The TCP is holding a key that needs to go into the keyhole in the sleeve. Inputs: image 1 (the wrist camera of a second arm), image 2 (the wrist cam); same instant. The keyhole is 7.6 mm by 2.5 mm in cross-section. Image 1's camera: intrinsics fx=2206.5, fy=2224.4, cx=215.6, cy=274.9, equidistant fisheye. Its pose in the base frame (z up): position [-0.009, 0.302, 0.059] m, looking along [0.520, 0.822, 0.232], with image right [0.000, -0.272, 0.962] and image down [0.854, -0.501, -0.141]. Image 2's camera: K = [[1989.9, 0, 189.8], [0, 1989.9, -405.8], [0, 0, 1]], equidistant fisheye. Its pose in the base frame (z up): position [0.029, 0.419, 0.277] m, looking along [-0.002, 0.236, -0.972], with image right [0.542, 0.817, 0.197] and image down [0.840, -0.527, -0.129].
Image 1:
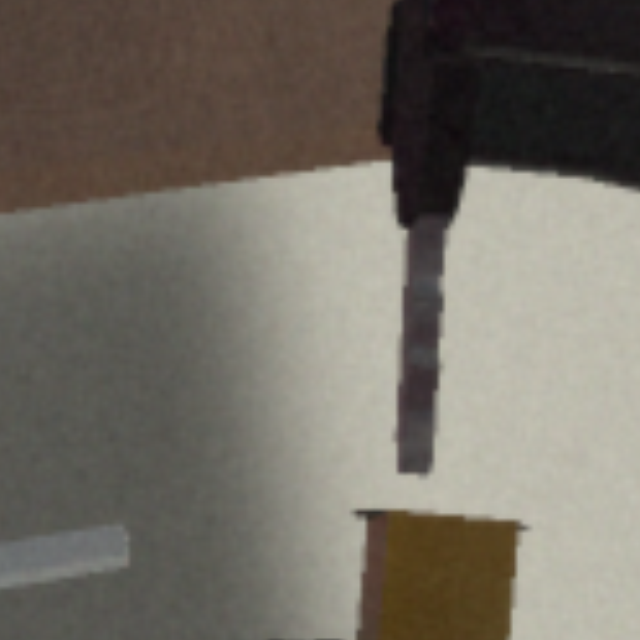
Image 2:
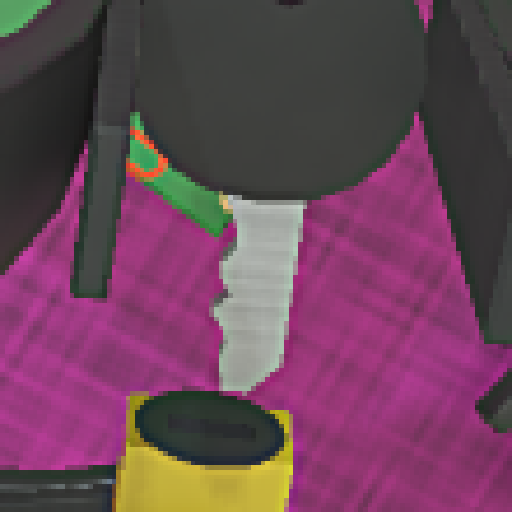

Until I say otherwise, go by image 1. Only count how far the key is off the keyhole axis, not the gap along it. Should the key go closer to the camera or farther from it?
Closer

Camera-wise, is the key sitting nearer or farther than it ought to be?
farther

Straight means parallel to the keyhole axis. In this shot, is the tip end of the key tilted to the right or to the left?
It's tilted to the right.

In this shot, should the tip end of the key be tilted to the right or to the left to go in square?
It should be tilted to the left.

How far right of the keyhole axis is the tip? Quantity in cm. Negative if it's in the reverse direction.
-0.22

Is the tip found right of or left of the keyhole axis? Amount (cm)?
Left, 0.22 cm
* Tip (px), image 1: x=414, y=473
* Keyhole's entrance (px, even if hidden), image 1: x=440, y=521
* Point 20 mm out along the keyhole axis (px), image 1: x=462, y=253
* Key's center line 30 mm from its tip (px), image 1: x=434, y=77
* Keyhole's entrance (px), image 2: x=210, y=428
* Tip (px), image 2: x=234, y=385
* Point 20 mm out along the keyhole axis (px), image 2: x=245, y=227
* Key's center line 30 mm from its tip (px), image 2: x=277, y=67
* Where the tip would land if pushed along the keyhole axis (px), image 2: x=228, y=418
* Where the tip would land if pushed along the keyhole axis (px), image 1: x=410, y=520

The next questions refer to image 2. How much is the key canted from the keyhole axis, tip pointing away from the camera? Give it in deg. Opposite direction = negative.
-2
